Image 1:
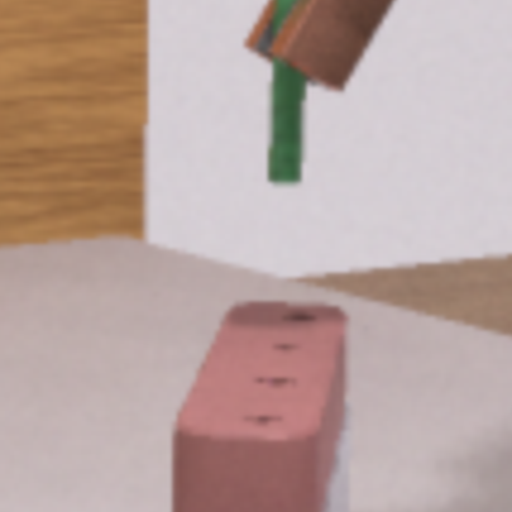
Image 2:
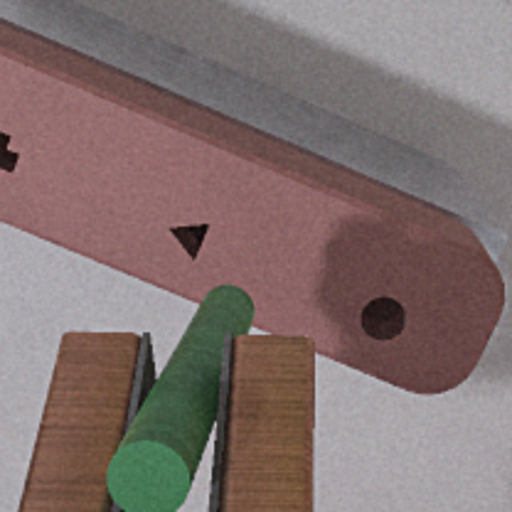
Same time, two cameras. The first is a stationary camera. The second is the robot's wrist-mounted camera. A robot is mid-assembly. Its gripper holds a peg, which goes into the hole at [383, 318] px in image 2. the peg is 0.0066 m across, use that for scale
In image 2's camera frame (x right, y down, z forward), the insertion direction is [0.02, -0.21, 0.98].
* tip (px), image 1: [284, 181]
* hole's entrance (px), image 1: [298, 317]
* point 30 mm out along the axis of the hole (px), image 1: [303, 171]
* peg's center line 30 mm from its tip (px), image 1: [290, 27]
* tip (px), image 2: [227, 310]
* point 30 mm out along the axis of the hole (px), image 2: [396, 394]
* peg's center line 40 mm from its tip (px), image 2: [158, 459]
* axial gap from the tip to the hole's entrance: 31.3 mm
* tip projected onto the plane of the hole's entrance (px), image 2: [248, 247]
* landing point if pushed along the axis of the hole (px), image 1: [280, 338]
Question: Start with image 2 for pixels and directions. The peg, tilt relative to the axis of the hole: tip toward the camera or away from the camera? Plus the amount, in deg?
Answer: away, 0.1°
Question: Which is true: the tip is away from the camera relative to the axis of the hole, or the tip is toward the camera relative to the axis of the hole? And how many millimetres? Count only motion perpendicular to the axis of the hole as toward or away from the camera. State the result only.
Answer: toward, 10.3 mm
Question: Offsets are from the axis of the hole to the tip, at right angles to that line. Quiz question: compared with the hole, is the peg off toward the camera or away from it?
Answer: Toward it
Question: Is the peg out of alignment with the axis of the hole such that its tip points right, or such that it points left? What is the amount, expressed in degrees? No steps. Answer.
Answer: right, 2.4°
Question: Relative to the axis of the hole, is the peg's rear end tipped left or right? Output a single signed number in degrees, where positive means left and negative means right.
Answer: +2.4
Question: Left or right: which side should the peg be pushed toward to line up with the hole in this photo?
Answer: right
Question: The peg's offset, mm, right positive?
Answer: -21.2 mm
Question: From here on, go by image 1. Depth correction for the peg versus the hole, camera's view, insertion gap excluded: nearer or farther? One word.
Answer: farther
